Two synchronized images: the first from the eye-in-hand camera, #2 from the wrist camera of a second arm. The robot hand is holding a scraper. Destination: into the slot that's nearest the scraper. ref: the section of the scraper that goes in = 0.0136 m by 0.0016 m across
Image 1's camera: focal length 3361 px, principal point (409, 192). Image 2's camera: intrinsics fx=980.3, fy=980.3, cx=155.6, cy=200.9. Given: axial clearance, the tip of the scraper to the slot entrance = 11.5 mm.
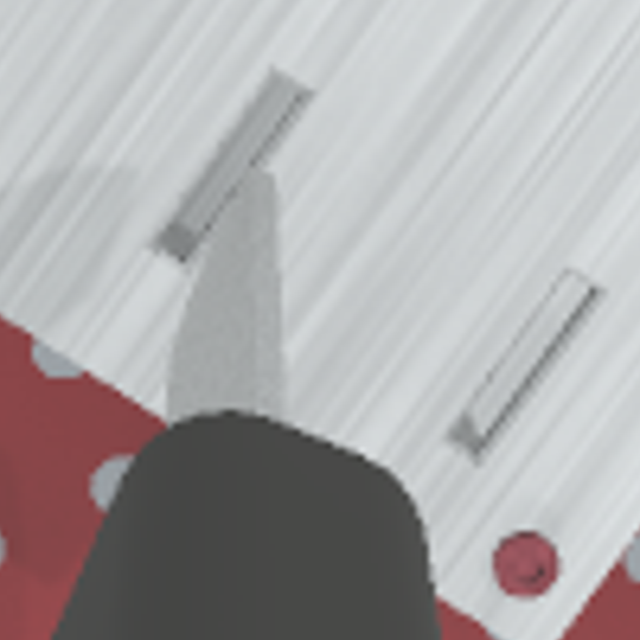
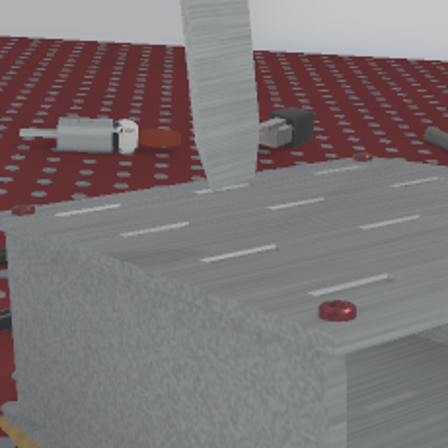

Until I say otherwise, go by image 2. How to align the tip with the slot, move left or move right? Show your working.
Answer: Tip at (233, 184), slot at (245, 253)
Gap along the axis ≈ 11.5 mm
Pushed straight in, it lands at (235, 255)
Its miss has a component of 9.8 px left
Scale that way ≈ 6.28 px/mm
Offset = 9.8 / 6.28 = 1.6 mm
Answer: Right
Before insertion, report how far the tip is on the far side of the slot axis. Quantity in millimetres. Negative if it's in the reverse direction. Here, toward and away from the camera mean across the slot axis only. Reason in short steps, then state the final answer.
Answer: Image 2: tip at (233, 184), slot at (245, 253)
Image 1: tip at (223, 233), slot at (230, 170)
Let g be the gap along the axis, d the offset away from image 2's camera, and s the offset to the right in image 2
s ≈ -1.6 mm
In image 2 it looks 10.9 mm out along the axis: 0.97 g + 0.24 d = 10.9
In image 1 it looks 3.8 mm out along the axis: 0.22 g - 0.97 d - 0.06 s = 3.8
Solving: g = 11.5 mm, d = -1.2 mm
Answer: -1.2
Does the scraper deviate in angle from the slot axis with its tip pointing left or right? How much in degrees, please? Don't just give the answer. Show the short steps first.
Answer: Tip at (233, 184)
20 mm back along its center line: (220, 56)
If it were straight, that would be at (229, 55)
The difference has a component of 8.7 px left
At about 6.54 px/mm, that's 8.7 / 6.54 = 1.3 mm
Its back end leans asin(1.3 / 20) = 4° that way, so its tip points right
Answer: 4° right
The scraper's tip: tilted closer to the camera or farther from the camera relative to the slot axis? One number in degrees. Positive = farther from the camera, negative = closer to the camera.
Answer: 1
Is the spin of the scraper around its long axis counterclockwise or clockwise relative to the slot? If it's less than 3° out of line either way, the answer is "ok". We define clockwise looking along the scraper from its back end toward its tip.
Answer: Counterclockwise
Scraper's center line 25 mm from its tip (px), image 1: (221, 346)
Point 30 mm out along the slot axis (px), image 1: (258, 278)
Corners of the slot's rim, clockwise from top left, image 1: (275, 74), (305, 95), (185, 265), (154, 245)
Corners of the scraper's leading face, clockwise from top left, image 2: (210, 190), (251, 178), (254, 178), (214, 190)
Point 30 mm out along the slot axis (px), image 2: (239, 65)
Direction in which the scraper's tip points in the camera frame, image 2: [0.11, 0.98, 0.19]
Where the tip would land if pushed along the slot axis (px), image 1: (214, 193)
